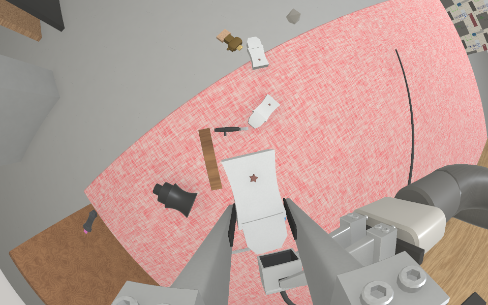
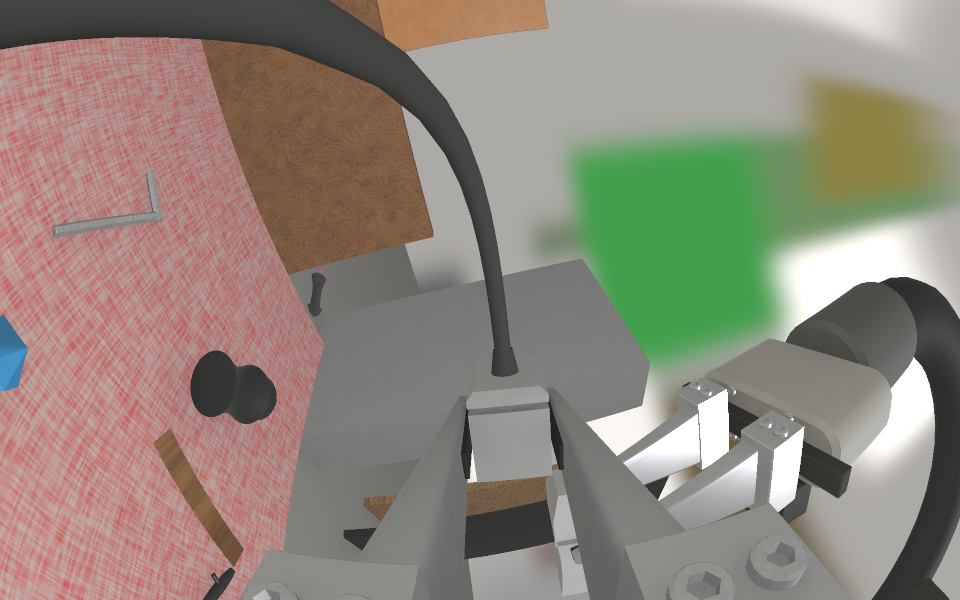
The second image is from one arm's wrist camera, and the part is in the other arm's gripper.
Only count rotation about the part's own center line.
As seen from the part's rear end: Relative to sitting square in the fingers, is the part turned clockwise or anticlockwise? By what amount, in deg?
10° anticlockwise
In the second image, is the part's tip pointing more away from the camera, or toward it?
toward
